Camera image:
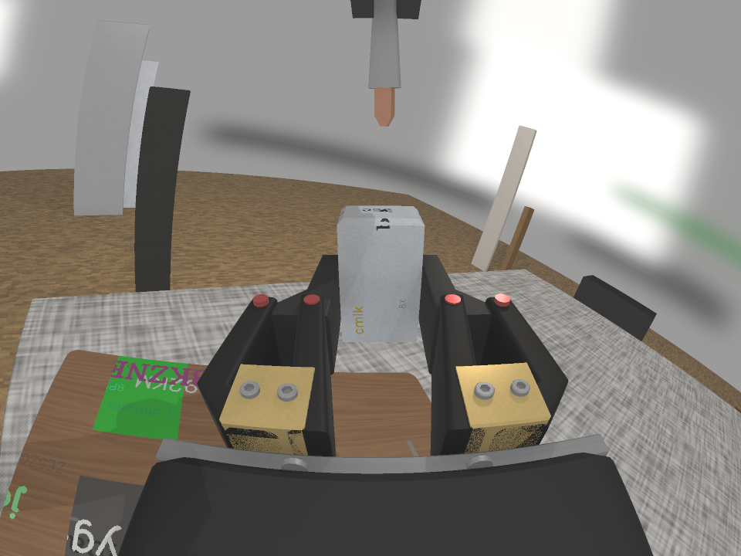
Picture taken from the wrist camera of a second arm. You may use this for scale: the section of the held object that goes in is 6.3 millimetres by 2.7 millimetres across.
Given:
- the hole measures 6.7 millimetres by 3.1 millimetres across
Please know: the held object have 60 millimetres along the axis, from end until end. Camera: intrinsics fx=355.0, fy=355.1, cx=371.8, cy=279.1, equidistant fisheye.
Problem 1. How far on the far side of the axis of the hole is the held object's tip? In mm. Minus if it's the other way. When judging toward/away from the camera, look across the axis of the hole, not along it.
-1.3

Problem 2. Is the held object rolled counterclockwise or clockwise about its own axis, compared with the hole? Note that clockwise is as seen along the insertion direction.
clockwise

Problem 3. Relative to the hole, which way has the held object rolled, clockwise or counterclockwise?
clockwise
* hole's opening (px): [382, 210]
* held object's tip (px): [384, 126]
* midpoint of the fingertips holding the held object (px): [384, 10]
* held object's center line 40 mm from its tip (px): [384, 14]
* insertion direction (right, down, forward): [0.00, 0.90, 0.44]
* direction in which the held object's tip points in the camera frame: [0.00, 0.90, 0.44]
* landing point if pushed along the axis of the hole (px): [383, 211]
